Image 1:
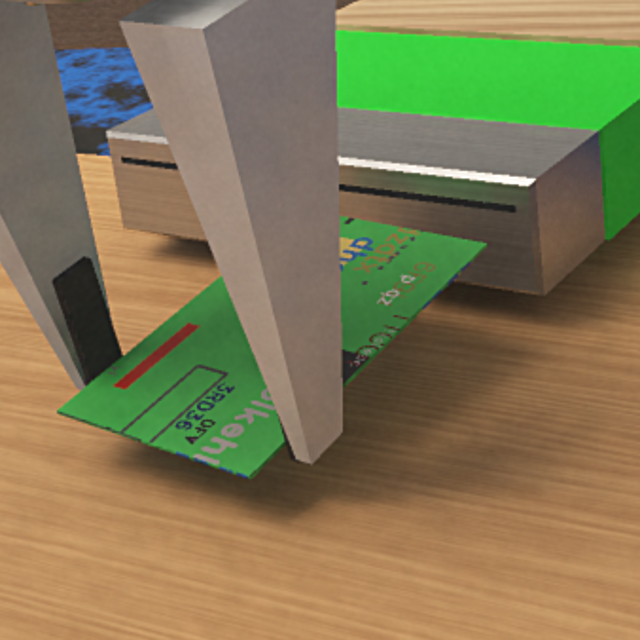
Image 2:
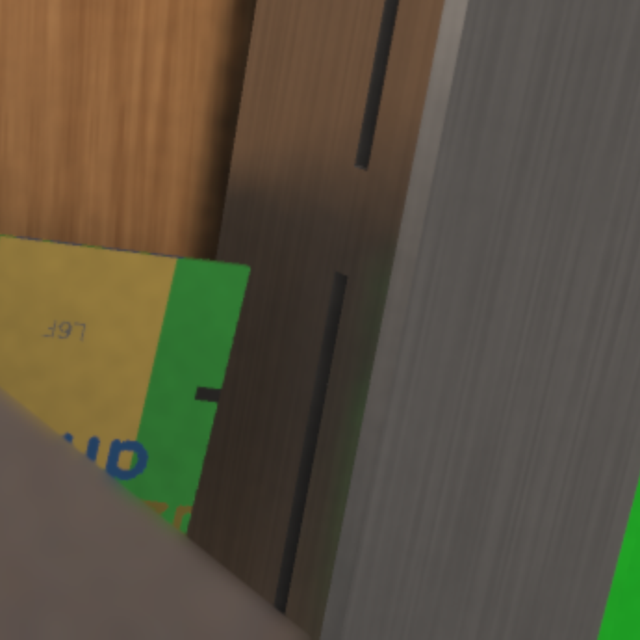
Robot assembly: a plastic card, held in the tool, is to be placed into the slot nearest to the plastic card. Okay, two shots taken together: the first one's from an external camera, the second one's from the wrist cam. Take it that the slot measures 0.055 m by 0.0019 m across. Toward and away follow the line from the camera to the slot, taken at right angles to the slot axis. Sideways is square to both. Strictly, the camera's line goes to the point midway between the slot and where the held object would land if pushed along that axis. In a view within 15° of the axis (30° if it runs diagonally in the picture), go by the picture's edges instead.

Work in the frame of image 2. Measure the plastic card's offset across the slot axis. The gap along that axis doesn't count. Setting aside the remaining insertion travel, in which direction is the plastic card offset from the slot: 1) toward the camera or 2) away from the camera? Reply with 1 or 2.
2

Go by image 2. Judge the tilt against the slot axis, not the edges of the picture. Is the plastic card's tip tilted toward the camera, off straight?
Yes.

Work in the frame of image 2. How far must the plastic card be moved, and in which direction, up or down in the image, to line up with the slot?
2 mm down

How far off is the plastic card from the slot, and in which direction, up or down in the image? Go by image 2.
2 mm up

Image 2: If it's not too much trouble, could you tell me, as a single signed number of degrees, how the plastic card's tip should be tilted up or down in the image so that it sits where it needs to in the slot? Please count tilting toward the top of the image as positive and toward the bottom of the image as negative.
+9°
